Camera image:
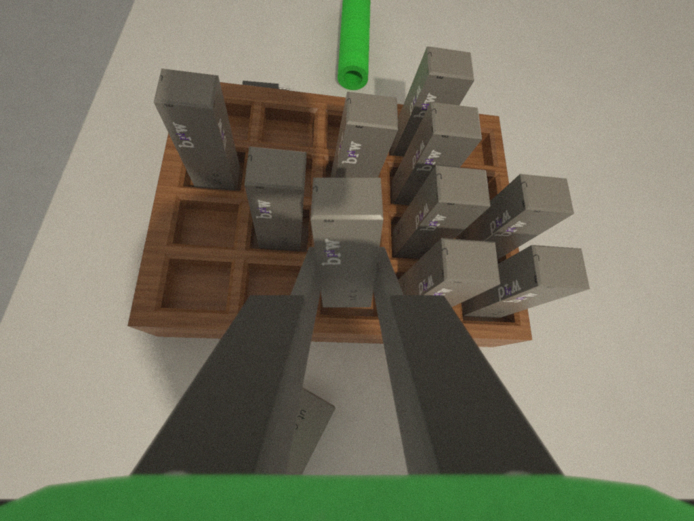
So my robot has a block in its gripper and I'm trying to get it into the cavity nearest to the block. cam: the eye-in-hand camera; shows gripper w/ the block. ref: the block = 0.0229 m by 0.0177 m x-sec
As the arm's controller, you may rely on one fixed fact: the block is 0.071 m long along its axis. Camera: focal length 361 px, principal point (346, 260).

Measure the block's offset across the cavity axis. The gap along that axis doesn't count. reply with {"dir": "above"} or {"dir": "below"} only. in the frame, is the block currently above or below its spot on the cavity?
{"dir": "below"}

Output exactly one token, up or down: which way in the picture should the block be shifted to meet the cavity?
up

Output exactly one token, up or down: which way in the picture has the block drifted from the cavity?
down

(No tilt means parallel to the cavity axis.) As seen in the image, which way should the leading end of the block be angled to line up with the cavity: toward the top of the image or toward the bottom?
top

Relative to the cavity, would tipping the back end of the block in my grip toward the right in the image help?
Yes

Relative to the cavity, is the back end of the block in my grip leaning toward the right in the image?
No

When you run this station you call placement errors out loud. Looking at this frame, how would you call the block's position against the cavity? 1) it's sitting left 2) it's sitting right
1

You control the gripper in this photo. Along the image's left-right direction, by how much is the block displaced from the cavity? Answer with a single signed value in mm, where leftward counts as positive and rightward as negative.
+3.6 mm
